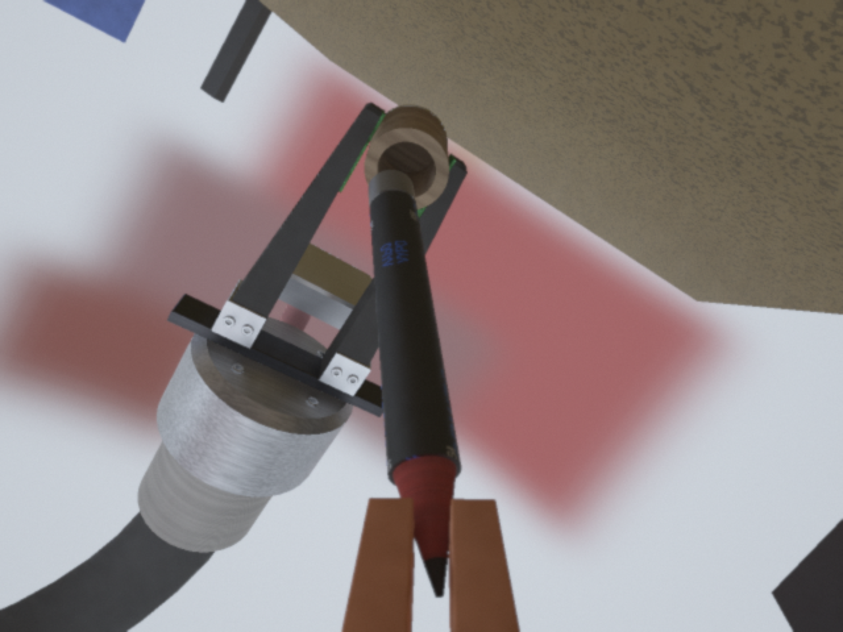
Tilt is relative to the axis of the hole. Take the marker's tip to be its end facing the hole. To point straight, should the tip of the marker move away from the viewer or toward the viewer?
away
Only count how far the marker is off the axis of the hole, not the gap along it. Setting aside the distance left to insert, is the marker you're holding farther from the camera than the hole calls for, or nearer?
Farther
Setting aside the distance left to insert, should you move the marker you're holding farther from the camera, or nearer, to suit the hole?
Nearer
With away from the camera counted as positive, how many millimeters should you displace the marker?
-1 mm
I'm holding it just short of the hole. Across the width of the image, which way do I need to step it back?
To the right.
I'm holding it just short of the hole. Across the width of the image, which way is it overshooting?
To the left.
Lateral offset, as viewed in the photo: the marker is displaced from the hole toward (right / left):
Left
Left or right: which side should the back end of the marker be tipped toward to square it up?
Left
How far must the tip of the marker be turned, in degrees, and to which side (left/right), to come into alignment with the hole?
9 degrees, right
